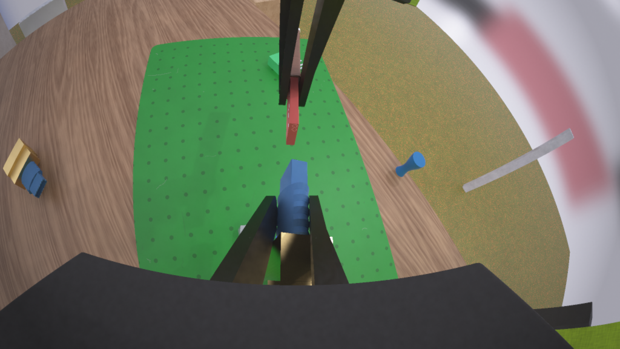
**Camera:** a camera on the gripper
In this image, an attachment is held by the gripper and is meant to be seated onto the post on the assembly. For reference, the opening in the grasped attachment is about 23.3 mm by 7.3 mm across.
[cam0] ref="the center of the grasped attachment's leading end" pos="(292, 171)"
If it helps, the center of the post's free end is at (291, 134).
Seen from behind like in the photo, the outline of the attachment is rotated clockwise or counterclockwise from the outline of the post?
clockwise
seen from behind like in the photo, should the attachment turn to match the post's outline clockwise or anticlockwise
anticlockwise
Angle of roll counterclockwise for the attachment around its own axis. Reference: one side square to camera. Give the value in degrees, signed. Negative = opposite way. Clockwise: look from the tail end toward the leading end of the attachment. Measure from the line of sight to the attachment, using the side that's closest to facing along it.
-17
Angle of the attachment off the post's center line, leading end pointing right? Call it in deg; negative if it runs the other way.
1
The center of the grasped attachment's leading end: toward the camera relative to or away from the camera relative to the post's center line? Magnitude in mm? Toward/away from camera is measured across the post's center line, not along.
away, 14.4 mm
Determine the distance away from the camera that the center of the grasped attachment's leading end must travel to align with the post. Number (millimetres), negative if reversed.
-14.4
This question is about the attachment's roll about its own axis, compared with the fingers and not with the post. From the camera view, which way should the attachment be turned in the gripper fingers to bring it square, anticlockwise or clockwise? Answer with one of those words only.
anticlockwise
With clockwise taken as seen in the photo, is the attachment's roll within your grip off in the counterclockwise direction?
No
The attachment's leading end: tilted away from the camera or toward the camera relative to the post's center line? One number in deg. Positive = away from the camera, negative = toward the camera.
4
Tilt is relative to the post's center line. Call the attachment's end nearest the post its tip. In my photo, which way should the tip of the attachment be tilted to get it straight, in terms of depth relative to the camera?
Toward the camera
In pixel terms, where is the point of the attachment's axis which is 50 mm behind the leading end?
(291, 250)
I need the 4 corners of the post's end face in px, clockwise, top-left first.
(289, 123), (298, 124), (294, 145), (285, 144)
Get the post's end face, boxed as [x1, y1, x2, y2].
[285, 123, 298, 145]
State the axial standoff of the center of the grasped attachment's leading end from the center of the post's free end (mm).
17.7 mm
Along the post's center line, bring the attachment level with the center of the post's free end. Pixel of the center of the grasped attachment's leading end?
(292, 148)
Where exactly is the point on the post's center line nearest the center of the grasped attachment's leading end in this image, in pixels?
(291, 159)
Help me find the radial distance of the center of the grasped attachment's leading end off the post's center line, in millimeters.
14.4 mm
